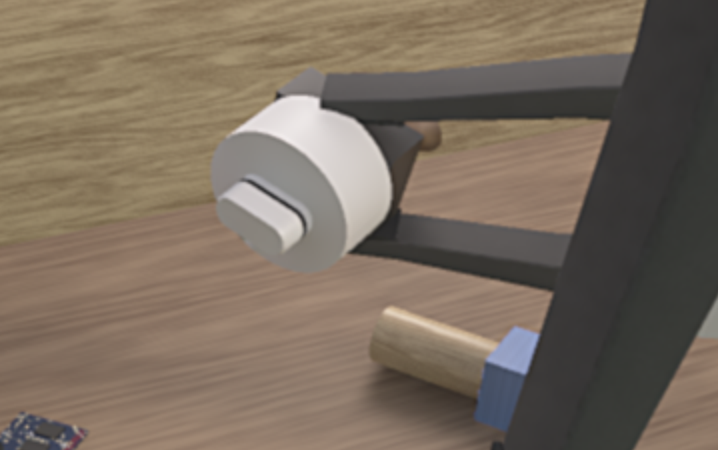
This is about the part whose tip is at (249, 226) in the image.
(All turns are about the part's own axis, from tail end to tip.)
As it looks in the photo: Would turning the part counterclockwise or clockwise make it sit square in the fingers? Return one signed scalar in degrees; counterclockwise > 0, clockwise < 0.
15
